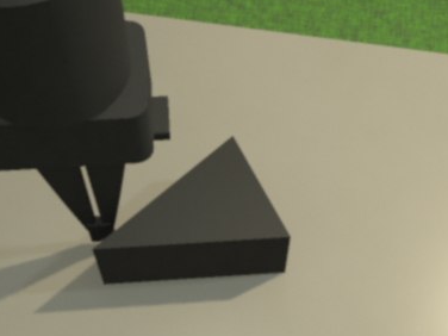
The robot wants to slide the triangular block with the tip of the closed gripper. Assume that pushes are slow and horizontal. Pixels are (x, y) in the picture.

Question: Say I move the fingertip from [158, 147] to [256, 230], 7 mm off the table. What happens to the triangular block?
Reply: It slides, and turns clockwise by about 50° (seen from above).
